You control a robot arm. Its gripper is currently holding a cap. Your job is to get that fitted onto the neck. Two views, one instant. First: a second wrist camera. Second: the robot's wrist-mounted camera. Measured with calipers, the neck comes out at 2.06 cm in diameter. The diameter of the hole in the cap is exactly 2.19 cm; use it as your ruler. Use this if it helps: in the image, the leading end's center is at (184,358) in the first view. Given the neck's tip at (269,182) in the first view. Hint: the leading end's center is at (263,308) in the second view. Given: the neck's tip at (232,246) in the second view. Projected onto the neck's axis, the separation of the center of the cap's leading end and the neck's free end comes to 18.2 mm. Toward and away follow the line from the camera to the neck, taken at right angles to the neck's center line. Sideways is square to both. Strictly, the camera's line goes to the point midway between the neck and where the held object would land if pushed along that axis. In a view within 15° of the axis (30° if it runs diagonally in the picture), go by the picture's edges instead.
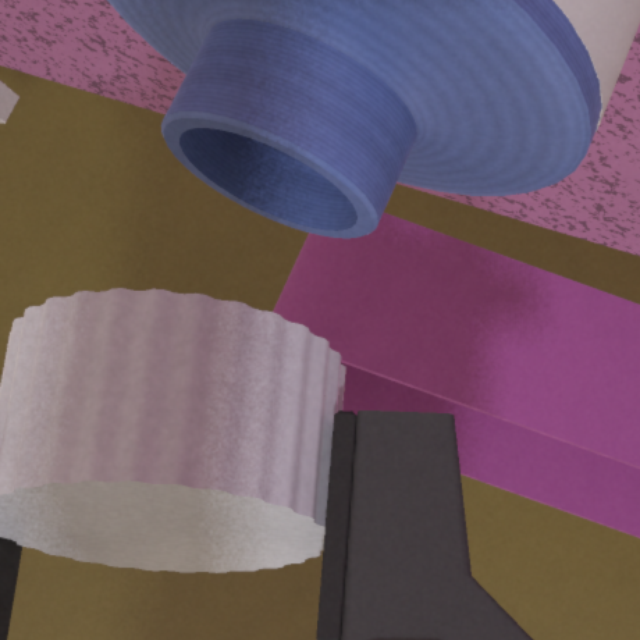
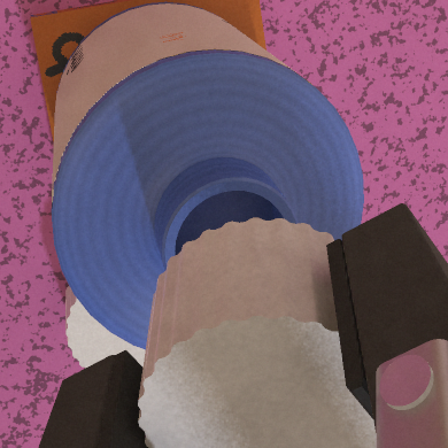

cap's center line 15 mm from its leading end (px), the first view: (163,524)
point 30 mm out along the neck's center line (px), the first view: (125,483)
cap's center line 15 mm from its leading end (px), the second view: (266,410)
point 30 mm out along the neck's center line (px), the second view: (287,358)
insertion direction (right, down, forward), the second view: [-0.21, -0.12, 0.97]
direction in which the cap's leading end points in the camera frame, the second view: [0.00, -0.39, 0.92]
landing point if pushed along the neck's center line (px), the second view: (234,248)
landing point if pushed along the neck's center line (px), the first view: (269,180)
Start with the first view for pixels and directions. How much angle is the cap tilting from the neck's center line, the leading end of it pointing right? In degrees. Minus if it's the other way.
-16
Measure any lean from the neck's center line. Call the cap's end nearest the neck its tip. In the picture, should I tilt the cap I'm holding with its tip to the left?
No
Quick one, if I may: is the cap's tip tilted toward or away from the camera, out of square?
Away
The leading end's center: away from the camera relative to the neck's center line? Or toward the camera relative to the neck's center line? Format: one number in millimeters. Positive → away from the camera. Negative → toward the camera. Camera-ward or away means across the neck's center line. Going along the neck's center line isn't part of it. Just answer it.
-0.3
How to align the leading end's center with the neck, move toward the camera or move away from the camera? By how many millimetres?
away, 0.3 mm
